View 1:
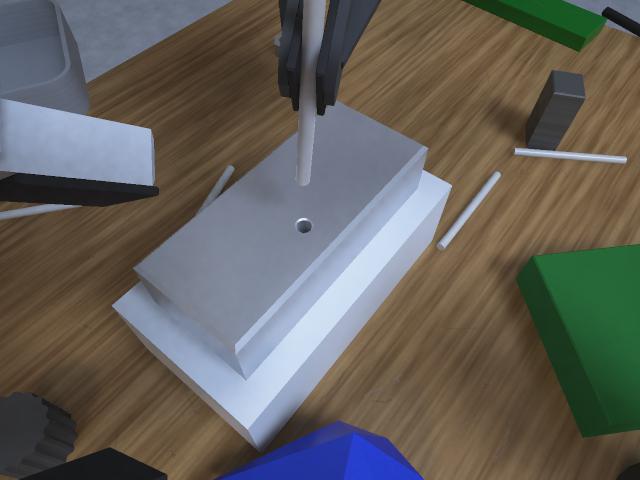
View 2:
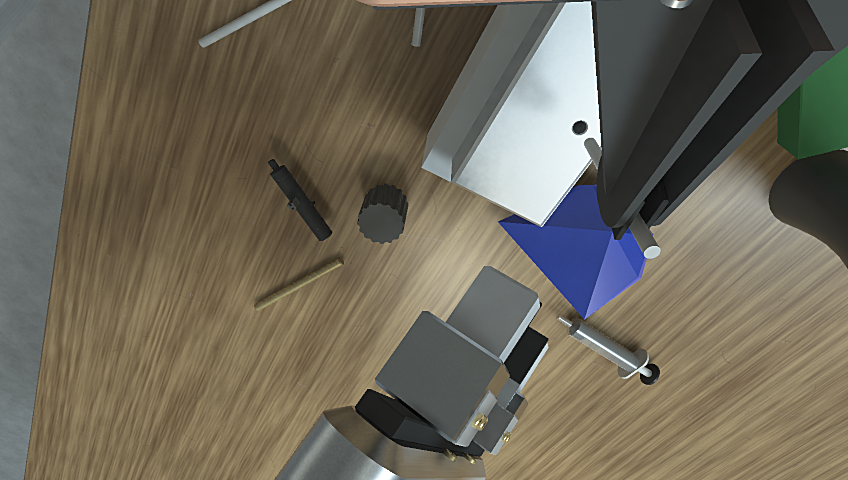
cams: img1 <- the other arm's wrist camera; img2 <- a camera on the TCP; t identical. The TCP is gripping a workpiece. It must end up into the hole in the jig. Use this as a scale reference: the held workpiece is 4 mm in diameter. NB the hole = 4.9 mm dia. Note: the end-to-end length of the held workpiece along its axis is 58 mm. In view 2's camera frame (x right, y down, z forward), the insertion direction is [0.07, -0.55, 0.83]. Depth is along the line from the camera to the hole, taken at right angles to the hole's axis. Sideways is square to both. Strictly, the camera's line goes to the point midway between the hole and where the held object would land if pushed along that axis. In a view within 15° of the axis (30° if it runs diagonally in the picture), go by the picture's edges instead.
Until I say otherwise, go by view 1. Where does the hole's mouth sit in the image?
(304, 225)

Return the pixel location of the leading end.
(302, 180)

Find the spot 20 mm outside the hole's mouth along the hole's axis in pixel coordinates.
(302, 182)

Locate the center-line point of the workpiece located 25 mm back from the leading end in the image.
(307, 116)

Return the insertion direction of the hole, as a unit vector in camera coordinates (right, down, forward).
[0.00, 0.56, 0.83]

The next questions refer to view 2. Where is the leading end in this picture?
(589, 142)

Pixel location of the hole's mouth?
(579, 127)

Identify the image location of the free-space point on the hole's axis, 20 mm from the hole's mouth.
(590, 149)

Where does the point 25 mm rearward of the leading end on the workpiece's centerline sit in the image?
(612, 182)

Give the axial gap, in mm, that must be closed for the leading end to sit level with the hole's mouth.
18.9 mm

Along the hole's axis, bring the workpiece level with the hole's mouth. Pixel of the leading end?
(579, 122)

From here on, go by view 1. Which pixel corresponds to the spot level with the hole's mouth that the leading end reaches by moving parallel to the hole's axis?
(304, 220)

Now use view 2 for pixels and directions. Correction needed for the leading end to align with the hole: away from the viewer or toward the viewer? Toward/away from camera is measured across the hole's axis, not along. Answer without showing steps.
away

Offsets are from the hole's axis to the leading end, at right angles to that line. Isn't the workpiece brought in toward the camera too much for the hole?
Yes

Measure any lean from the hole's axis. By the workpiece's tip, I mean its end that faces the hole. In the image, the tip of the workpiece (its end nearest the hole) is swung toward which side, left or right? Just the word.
left

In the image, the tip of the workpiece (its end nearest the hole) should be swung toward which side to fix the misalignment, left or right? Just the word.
right

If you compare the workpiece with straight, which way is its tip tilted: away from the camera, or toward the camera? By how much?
Toward the camera, 7 degrees

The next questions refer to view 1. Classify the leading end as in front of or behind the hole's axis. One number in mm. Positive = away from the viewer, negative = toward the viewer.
2.0

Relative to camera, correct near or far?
Near
